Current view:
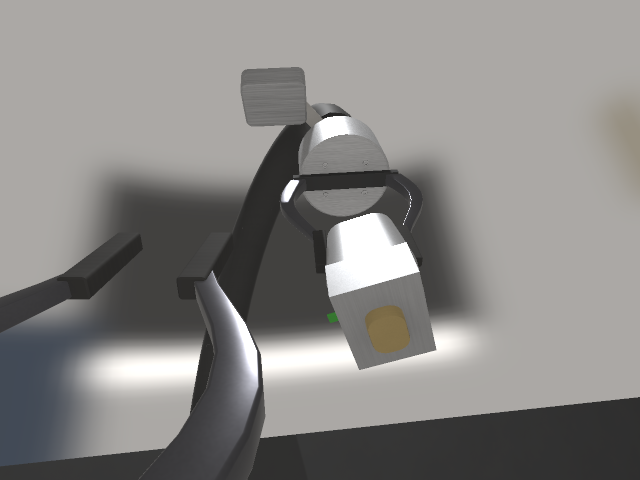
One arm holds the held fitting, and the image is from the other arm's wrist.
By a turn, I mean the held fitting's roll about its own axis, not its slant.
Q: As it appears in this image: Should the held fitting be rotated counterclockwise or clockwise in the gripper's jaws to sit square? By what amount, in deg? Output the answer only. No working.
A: 16° clockwise
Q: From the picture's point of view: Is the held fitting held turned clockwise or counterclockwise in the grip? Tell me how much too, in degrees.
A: 16° counterclockwise
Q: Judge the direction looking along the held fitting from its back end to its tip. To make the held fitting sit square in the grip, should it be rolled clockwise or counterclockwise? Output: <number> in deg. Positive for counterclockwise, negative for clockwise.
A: +16
